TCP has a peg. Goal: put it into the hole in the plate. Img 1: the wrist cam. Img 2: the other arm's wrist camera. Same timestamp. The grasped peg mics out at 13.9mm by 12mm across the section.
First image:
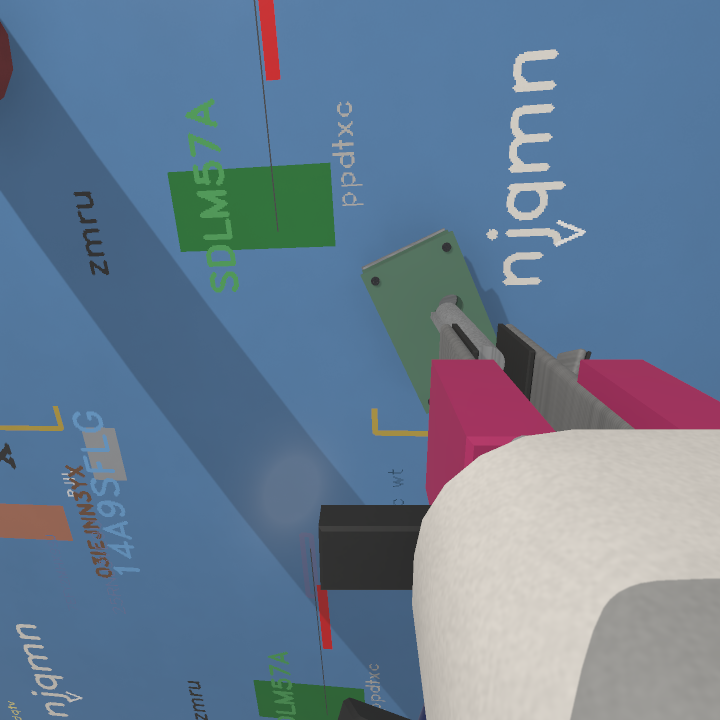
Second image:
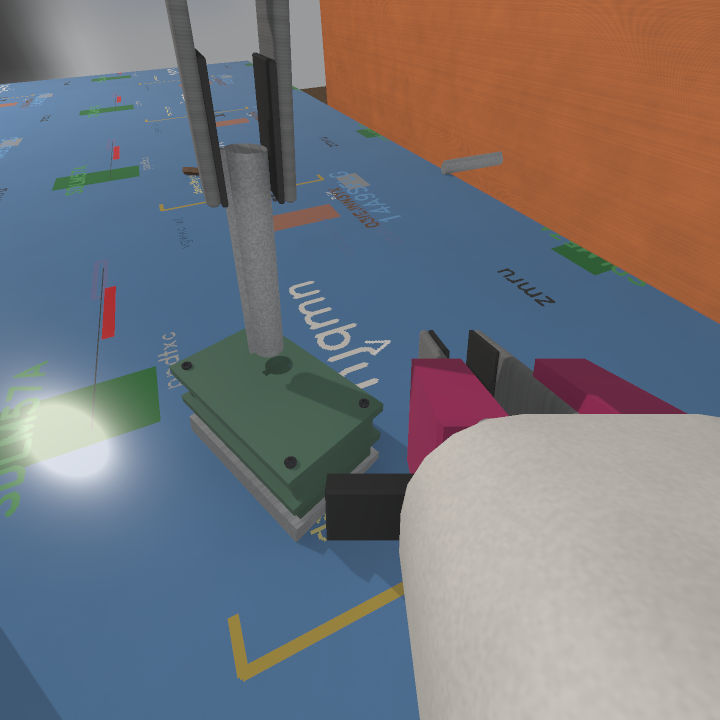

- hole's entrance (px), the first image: (451, 306)
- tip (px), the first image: (447, 315)
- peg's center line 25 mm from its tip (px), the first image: (457, 327)
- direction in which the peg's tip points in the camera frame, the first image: [0.00, -0.31, 0.95]
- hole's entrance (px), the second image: (279, 364)
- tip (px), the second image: (268, 347)
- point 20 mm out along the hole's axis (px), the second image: (273, 328)
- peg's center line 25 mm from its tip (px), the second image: (262, 295)
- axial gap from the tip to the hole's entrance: 12.0 mm
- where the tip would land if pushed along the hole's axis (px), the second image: (272, 369)
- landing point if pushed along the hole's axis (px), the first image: (444, 310)

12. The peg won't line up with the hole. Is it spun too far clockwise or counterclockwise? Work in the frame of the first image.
It's spun 26° too far clockwise.

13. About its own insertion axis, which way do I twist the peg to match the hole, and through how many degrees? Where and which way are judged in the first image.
Counterclockwise, through 26 degrees.

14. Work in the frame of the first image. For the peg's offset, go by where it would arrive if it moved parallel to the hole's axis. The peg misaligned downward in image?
Yes

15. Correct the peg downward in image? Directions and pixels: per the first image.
No

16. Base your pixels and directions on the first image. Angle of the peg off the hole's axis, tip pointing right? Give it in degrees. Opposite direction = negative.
-2

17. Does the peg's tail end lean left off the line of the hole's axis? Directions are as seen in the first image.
no
